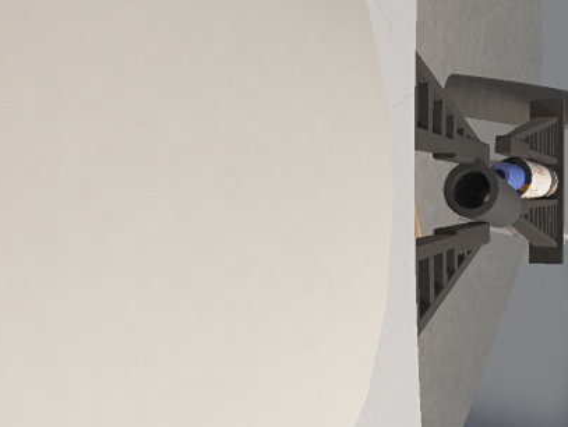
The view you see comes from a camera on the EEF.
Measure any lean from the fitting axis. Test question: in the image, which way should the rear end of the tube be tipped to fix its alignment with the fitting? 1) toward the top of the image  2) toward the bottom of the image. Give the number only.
2

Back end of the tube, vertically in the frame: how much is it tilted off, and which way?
7°, up

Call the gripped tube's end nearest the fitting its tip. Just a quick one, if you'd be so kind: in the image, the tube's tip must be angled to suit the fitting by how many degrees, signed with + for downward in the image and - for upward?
-7°

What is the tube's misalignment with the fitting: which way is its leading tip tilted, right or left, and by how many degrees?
Left, 3 degrees

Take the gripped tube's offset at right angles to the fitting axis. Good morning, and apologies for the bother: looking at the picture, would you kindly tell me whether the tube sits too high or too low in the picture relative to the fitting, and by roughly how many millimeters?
Too low, by 12.2 mm

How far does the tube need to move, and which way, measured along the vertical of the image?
12.2 mm toward the top

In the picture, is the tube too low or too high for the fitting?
It's too low in the picture.

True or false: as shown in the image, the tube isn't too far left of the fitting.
True

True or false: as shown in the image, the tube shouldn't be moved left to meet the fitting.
False
